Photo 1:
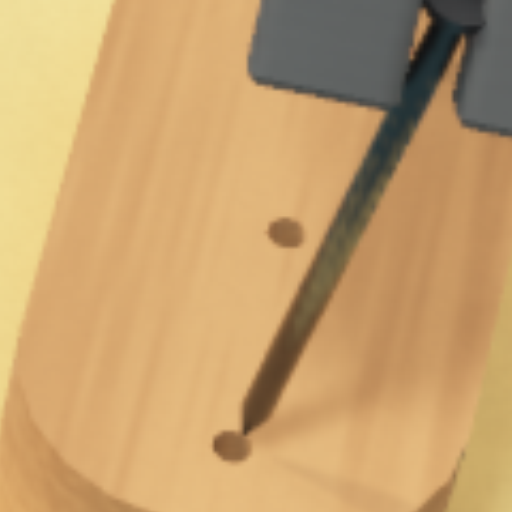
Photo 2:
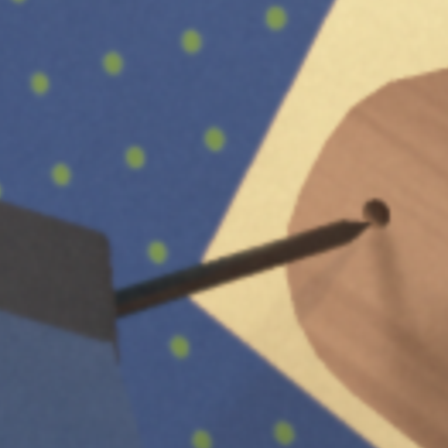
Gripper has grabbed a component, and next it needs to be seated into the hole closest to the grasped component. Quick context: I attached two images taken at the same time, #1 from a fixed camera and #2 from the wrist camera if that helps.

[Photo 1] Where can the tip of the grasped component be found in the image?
(244, 433)
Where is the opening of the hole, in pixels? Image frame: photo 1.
(232, 446)
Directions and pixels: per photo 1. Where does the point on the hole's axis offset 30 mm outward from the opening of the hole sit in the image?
(314, 133)
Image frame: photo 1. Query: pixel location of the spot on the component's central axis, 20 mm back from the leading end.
(329, 263)
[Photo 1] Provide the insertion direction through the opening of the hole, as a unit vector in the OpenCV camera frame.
[-0.04, 0.55, 0.83]
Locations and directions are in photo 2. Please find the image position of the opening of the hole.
(376, 214)
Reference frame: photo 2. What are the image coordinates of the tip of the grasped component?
(369, 224)
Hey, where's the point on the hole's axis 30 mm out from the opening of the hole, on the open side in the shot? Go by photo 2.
(155, 284)
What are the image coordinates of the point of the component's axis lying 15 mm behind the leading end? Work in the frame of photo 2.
(243, 264)
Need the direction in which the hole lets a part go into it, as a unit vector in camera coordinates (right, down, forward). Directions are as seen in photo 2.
[0.69, -0.16, 0.71]
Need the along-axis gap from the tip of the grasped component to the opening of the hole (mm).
1.1
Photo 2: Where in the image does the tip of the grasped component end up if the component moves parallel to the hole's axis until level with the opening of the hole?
(376, 221)
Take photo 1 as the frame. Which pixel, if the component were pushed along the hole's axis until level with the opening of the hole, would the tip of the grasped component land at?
(241, 444)
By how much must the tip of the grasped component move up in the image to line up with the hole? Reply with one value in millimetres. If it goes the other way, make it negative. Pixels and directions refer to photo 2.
0.6
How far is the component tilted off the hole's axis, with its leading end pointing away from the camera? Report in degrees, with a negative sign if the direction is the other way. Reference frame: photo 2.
-8
